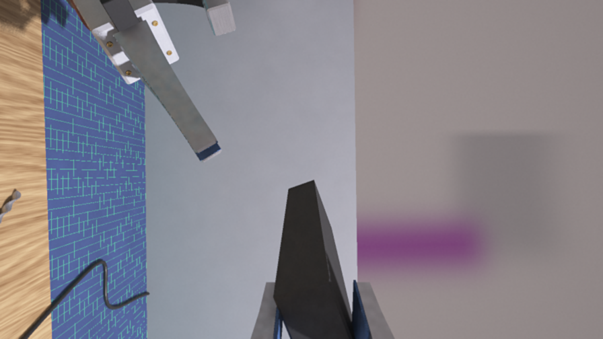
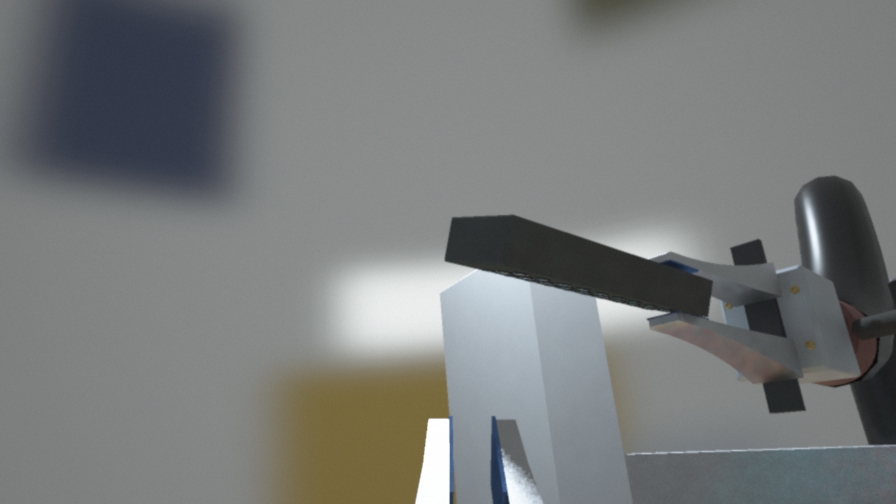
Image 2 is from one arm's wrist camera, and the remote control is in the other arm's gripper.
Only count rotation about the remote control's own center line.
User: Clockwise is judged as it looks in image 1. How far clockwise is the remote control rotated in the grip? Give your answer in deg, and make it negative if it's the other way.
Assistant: -20
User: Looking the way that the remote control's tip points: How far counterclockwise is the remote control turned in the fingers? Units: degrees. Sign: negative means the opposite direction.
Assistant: 20
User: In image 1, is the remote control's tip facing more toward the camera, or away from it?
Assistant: away
